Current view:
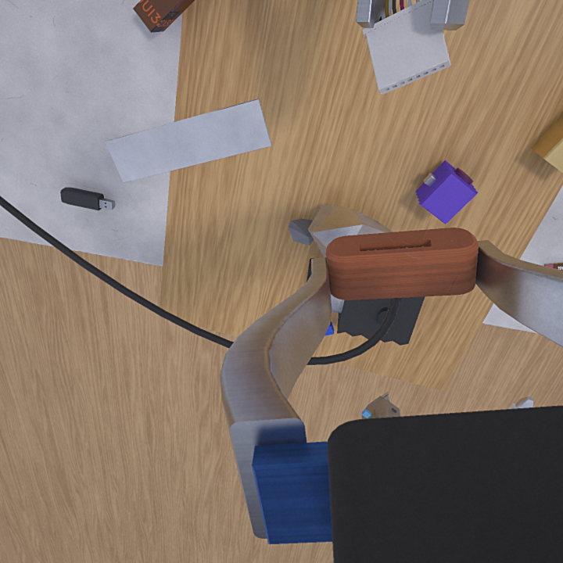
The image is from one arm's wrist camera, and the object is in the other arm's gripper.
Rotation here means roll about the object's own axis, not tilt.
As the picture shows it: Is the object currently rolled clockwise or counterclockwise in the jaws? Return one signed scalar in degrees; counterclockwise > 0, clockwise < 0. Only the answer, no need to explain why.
-10.9

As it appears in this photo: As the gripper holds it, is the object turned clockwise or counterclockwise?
Clockwise

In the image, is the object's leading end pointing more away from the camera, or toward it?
Toward

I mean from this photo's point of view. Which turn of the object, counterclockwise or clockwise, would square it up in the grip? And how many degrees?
10.9 degrees counterclockwise

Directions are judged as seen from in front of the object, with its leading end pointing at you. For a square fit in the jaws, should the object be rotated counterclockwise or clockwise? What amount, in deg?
10.9 degrees counterclockwise
